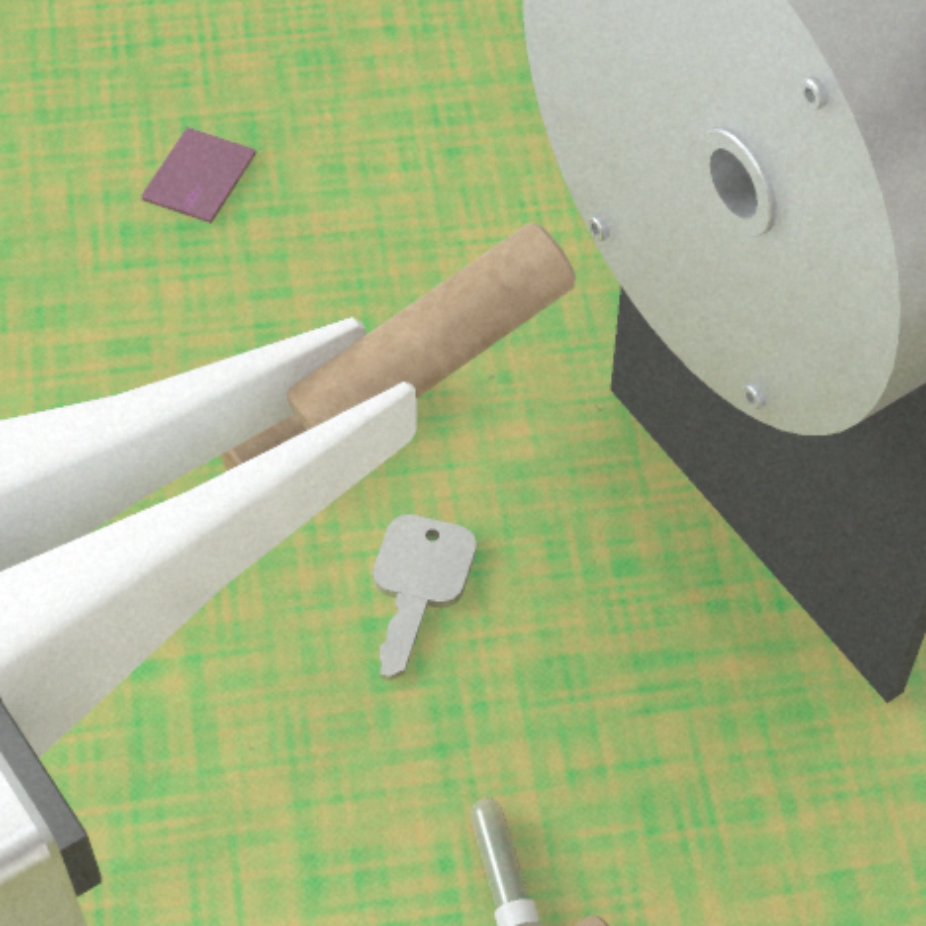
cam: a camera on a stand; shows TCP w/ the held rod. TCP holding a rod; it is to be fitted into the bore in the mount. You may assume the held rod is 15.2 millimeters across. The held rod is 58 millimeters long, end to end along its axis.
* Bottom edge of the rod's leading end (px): (574, 281)
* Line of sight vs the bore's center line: 61.5 degrees
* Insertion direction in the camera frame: [0.80, -0.47, 0.37]
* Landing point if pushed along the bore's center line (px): (738, 156)
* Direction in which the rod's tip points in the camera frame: [0.80, -0.58, 0.18]

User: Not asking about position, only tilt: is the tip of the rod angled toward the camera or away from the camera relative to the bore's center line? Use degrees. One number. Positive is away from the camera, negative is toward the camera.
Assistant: -10.3

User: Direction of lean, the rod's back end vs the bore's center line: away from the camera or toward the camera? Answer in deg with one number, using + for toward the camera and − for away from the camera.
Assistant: -10.3

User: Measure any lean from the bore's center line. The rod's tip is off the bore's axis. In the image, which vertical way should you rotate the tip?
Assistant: Down

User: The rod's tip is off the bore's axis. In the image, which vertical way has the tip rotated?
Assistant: Up
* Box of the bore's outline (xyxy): [709, 148, 757, 218]
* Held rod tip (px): (555, 253)
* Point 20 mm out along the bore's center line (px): (654, 225)

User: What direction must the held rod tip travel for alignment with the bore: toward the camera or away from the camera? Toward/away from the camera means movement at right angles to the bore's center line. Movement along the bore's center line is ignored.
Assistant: Away

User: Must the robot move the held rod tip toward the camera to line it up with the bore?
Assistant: No

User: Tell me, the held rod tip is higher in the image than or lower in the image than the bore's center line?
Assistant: Higher

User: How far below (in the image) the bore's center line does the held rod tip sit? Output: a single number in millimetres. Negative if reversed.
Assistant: -4.3
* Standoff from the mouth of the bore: 45.1 mm
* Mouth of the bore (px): (733, 184)
